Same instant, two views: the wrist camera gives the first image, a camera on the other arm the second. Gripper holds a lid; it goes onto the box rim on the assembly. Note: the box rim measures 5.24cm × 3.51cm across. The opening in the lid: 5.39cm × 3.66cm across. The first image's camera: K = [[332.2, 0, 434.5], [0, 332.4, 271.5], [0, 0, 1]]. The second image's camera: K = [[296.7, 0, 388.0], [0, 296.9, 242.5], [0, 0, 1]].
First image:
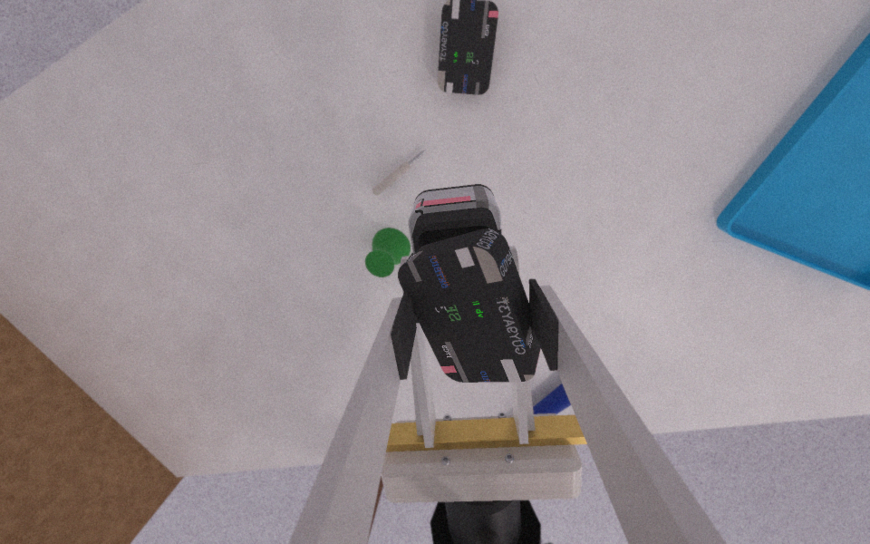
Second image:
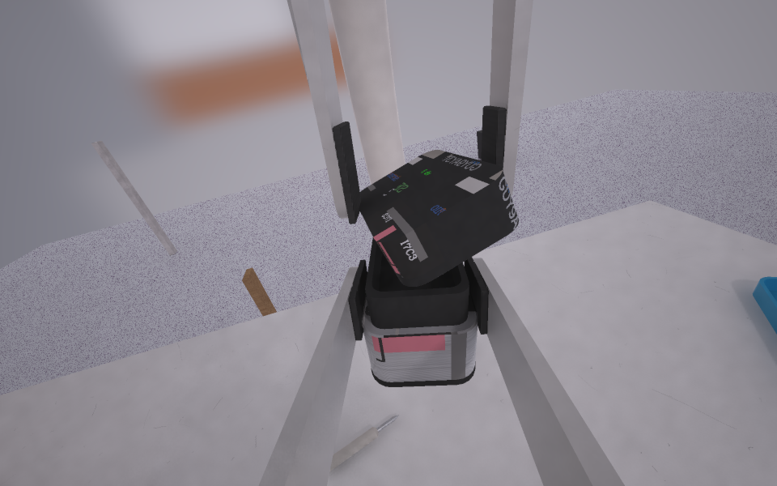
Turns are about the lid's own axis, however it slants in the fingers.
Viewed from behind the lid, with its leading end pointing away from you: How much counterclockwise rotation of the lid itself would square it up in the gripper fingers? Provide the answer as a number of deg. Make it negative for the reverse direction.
-17
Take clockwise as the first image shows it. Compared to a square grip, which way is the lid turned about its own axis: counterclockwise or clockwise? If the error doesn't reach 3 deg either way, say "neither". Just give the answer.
Counterclockwise
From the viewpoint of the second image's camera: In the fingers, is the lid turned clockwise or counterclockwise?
Counterclockwise
